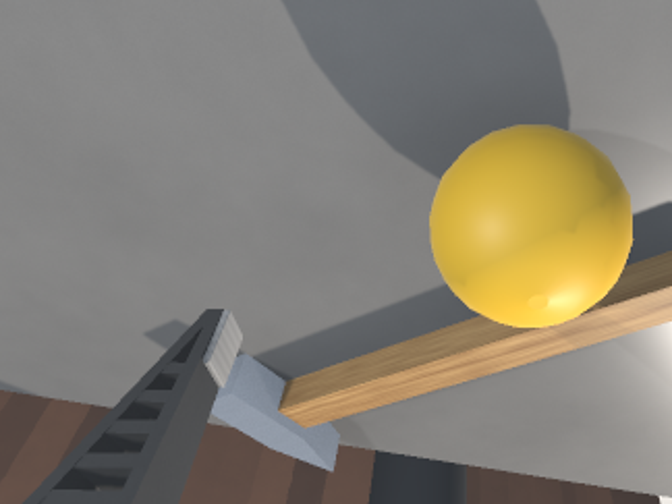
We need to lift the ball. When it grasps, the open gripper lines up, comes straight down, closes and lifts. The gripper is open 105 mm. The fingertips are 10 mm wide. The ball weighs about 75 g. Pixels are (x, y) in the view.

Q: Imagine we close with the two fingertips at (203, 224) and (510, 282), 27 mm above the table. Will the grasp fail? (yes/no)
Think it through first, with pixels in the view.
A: Way in: a finger hits the ball at (520, 323).
Answer: yes
